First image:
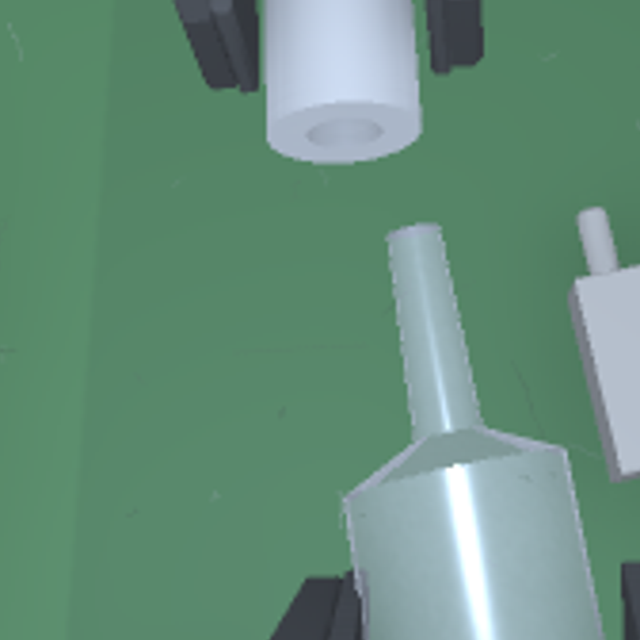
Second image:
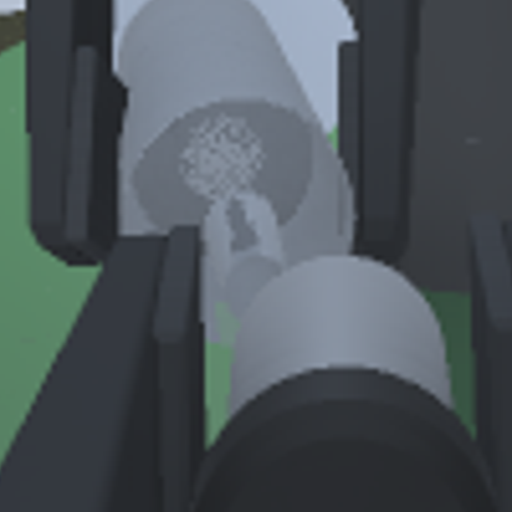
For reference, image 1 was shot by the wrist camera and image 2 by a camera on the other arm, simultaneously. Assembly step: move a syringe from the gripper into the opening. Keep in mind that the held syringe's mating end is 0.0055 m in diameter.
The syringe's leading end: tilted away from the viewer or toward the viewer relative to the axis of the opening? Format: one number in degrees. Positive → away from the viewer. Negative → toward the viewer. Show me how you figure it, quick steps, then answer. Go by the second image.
Leading end at (256, 289)
50 mm back along its center line: (217, 141)
If it were straight, that would be at (270, 64)
The difference has a component of 74.4 px away from the viewer
At about 11.11 px/mm, that's 74.4 / 11.11 = 6.7 mm
Its back end leans asin(6.7 / 50) = 8° that way, so its leading end points toward the viewer
Answer: -8
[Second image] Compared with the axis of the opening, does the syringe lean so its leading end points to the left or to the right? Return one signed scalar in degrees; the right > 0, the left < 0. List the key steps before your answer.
Leading end at (256, 289)
50 mm back along its center line: (217, 141)
If it were straight, that would be at (270, 64)
The difference has a component of 51.5 px to the left
At about 11.01 px/mm, that's 51.5 / 11.01 = 4.7 mm
Its back end leans asin(4.7 / 50) = 5° that way, so its leading end points to the right
Answer: 5
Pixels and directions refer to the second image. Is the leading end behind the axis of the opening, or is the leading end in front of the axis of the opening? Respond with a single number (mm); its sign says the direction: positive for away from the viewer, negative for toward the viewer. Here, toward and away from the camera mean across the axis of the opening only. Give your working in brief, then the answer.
The second image: leading end at (256, 289), opening at (338, 363)
The first image: leading end at (413, 231), opening at (344, 133)
Let g be the gap along the axis, d the offset away from the second image's camera, and s the offset to the right in the second image
s ≈ -5.4 mm
In the second image it looks 4.7 mm out along the axis: 0.4 g - 0.91 d - 0.04 s = 4.7
In the first image it looks 8.4 mm out along the axis: 0.92 g + 0.39 d + 0.05 s = 8.4
Solving: g = 9.7 mm, d = -0.7 mm
Answer: -0.7
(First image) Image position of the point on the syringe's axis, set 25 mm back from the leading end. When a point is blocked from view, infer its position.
(468, 547)
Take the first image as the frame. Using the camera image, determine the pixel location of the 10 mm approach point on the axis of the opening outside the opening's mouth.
(350, 244)
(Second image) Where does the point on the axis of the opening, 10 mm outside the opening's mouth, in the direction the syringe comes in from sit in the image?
(336, 297)
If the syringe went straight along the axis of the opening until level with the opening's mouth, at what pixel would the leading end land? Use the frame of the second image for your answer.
(252, 353)
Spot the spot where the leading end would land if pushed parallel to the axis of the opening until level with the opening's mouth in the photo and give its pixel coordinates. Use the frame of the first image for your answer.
(405, 123)
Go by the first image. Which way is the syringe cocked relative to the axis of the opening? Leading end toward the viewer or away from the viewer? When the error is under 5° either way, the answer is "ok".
Toward
